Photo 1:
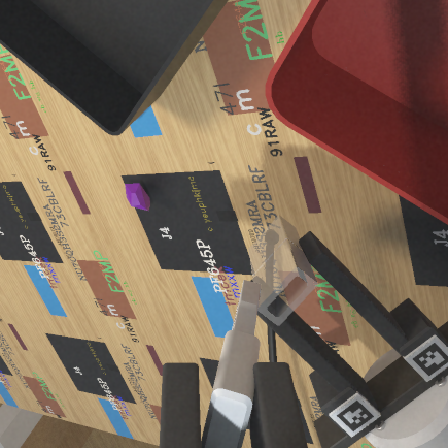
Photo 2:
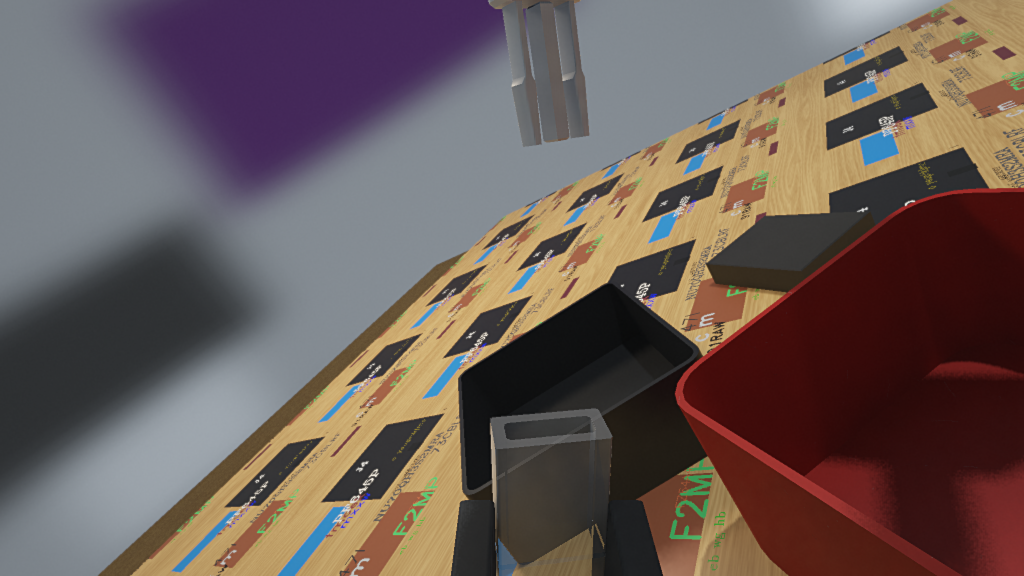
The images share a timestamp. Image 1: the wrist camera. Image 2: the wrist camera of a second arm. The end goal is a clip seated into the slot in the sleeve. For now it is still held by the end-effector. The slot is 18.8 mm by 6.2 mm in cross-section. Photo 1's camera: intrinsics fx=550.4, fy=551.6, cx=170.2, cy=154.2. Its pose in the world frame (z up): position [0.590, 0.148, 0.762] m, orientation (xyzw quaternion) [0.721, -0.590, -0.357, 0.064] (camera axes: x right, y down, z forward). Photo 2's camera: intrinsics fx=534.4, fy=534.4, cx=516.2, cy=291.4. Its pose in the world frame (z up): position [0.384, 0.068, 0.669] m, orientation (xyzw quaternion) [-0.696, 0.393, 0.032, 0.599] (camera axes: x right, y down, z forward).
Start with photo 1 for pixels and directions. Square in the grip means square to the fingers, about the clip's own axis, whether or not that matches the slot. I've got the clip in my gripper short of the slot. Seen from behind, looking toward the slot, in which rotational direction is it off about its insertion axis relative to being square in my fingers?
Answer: Clockwise
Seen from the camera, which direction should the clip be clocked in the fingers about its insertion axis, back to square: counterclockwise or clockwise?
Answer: counterclockwise
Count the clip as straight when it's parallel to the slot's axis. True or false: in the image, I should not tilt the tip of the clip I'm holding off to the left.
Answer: False
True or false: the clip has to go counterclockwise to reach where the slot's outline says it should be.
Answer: False.
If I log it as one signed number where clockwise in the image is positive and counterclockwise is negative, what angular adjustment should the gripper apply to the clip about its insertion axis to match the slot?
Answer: 28°
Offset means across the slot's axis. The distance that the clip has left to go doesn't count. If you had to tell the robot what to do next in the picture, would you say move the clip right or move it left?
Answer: I'd say move it right.
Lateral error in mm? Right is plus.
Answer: -14 mm
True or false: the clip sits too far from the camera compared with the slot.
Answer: False
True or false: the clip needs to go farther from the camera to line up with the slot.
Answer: True
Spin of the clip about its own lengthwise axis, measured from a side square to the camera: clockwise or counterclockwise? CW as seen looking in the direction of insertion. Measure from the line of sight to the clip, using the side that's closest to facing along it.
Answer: clockwise
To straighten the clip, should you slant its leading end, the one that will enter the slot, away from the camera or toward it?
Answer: away
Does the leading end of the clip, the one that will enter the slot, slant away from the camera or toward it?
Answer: toward
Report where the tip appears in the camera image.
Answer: (246, 306)
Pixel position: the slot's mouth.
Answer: (287, 296)
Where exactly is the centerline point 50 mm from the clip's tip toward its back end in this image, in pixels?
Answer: (223, 435)
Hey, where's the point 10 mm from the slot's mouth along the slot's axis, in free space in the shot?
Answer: (290, 309)
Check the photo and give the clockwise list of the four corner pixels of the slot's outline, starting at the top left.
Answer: (297, 274), (309, 284), (277, 318), (265, 308)
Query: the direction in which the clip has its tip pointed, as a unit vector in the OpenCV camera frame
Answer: [0.22, -0.27, 0.94]
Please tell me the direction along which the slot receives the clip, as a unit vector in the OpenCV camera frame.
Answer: [0.09, -0.21, 0.97]
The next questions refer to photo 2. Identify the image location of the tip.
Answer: (556, 141)
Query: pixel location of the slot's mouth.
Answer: (549, 427)
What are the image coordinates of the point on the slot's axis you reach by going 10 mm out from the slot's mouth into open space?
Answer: (549, 385)
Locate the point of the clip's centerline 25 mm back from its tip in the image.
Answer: (541, 22)
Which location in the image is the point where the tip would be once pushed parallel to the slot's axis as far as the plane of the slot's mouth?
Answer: (554, 360)
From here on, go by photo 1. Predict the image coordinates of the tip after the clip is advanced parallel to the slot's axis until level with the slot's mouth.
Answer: (239, 236)
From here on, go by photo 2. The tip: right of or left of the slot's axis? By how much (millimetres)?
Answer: right, 1 mm
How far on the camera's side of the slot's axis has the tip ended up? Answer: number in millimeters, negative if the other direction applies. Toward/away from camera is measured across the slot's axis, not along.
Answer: -31
